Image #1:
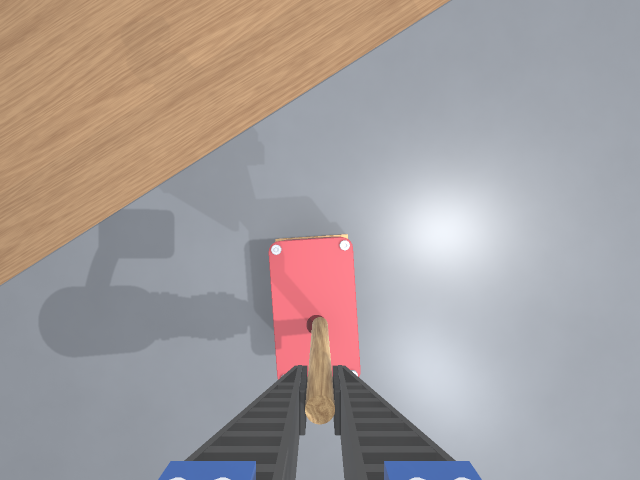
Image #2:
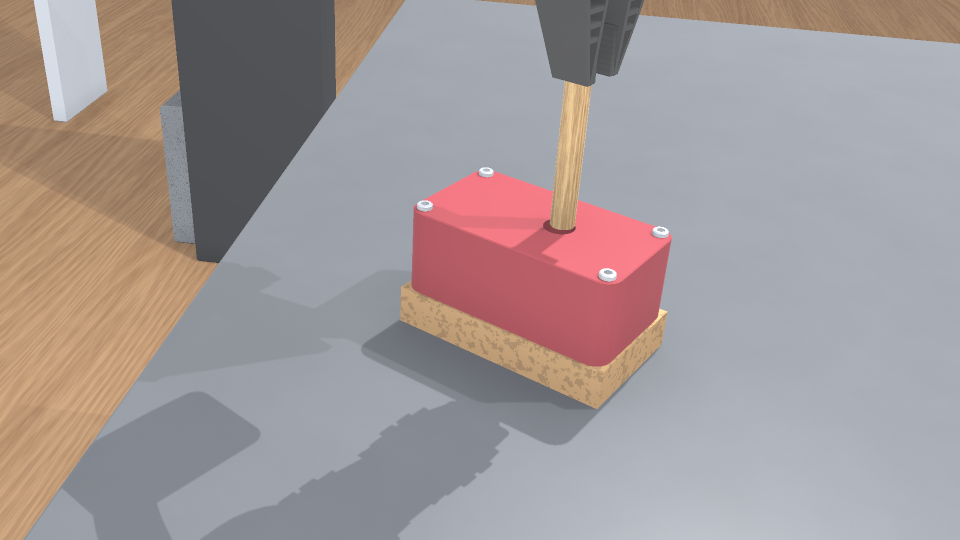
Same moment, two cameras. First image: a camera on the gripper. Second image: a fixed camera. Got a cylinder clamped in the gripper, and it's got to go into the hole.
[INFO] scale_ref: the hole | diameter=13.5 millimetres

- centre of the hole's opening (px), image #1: [316, 324]
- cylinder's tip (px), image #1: [320, 324]
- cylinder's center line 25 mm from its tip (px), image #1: [320, 340]
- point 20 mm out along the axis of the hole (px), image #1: [316, 336]
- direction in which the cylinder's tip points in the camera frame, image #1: [0.00, -0.03, 1.00]
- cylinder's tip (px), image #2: [562, 224]
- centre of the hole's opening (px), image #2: [559, 226]
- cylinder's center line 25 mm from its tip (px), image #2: [568, 168]
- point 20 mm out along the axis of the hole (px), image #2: [564, 182]
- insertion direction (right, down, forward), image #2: [-0.06, 0.86, 0.50]
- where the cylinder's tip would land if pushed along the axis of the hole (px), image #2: [562, 224]
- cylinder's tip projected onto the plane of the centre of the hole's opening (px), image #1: [320, 324]
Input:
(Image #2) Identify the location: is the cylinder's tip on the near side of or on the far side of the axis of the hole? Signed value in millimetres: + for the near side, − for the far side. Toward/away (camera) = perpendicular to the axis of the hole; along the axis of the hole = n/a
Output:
-2.0
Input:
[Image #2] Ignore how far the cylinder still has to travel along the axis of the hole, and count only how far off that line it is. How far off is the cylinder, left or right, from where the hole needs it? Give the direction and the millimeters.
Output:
1.1 mm right
